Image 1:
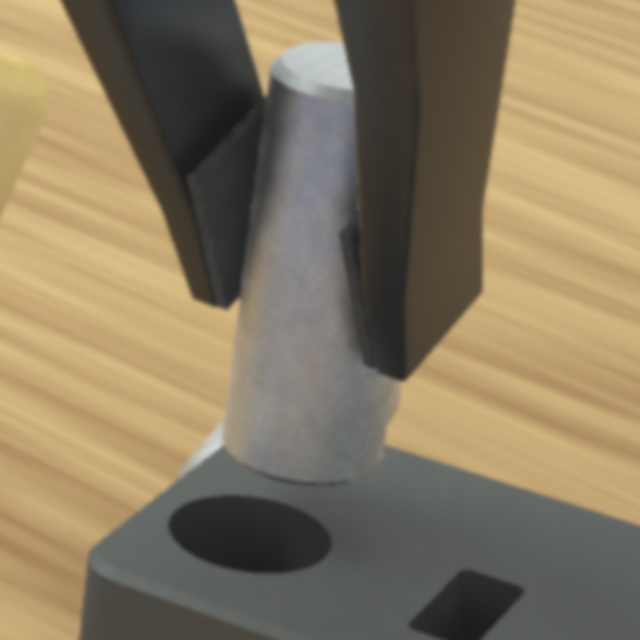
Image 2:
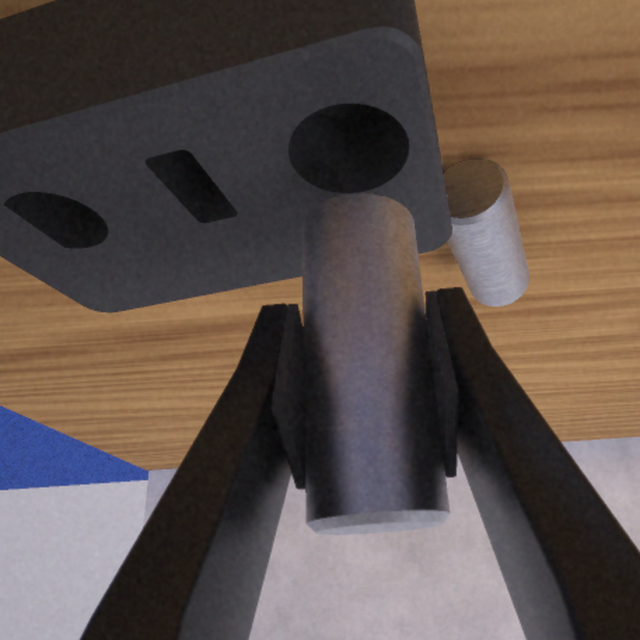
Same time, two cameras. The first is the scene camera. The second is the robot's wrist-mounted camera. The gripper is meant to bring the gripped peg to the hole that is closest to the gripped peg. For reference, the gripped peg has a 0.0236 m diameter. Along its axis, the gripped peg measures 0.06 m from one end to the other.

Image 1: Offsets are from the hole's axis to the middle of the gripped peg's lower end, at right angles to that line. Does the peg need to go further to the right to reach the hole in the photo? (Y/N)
N
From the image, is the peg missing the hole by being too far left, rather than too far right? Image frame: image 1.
No
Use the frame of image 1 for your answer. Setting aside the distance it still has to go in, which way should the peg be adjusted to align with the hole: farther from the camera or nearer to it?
Nearer
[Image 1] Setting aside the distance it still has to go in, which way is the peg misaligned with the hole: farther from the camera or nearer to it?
Farther
